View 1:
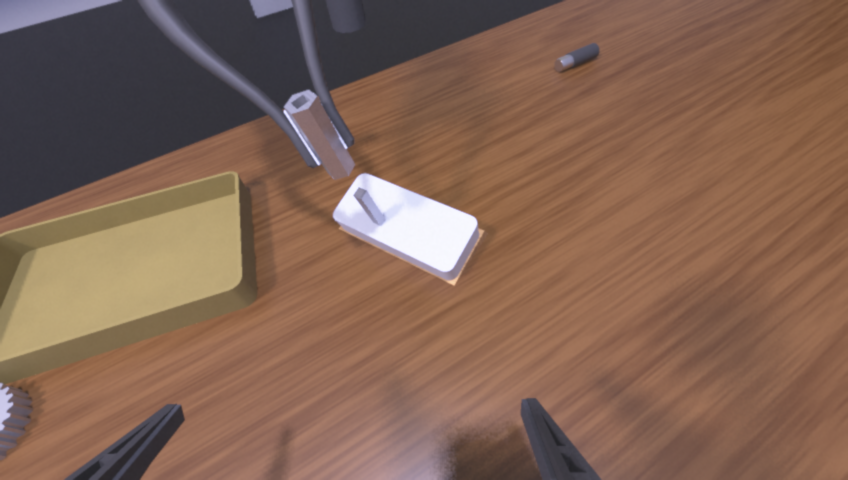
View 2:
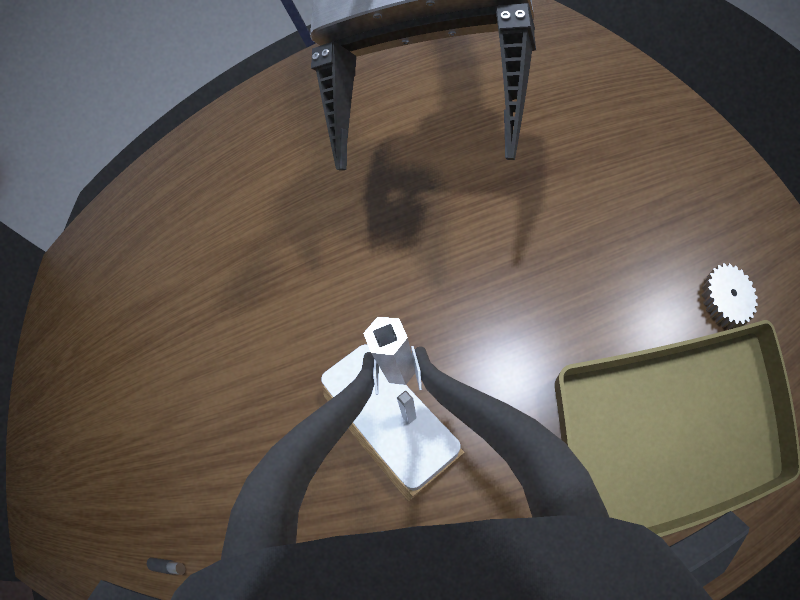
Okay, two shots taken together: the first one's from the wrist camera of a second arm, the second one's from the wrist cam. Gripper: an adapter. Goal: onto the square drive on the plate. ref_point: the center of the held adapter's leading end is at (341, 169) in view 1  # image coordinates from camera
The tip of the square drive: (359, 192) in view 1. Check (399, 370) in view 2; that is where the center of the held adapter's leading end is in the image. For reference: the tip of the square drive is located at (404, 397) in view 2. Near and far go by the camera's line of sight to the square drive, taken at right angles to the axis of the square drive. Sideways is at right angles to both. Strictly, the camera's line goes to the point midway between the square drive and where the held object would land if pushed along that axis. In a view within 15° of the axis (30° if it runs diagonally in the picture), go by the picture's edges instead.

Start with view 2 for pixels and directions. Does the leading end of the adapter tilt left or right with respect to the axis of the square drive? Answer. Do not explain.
right

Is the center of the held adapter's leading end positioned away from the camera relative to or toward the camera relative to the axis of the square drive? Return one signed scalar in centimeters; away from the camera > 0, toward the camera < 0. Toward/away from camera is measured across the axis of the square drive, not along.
0.3

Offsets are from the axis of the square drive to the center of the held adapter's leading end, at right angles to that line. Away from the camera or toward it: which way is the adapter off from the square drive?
away

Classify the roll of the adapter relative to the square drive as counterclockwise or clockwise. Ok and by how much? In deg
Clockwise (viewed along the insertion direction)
18° clockwise

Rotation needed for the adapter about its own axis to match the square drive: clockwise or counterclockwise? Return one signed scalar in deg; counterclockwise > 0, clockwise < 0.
18

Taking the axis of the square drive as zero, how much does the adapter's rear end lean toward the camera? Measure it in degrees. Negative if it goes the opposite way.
7

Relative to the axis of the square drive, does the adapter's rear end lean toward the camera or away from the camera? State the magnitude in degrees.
7° toward
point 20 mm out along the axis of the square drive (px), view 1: (345, 172)
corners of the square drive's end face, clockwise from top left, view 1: (358, 187), (365, 190), (360, 197), (353, 194)
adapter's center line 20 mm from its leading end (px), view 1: (323, 140)
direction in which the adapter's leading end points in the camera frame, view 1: [0.24, 0.52, 0.82]
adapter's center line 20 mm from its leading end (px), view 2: (393, 355)
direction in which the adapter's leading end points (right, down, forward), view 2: [0.12, 0.45, 0.89]
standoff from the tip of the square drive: 2.7 cm
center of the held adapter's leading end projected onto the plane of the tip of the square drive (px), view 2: (404, 391)
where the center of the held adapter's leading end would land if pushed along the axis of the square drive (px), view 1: (361, 196)
